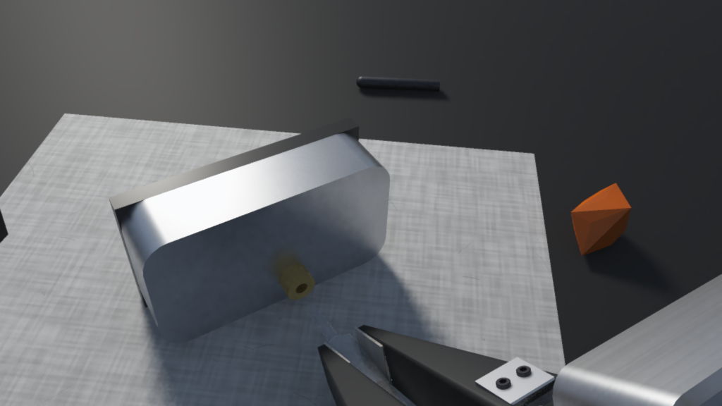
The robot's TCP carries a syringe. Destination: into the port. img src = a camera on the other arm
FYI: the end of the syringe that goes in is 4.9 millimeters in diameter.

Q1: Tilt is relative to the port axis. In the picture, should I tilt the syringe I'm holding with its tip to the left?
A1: No
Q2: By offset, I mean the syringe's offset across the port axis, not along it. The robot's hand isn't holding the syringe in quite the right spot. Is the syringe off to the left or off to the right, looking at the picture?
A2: It's off to the left.
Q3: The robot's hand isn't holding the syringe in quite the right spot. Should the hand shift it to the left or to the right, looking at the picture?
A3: It should shift it to the right.
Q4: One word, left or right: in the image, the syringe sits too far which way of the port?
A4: left
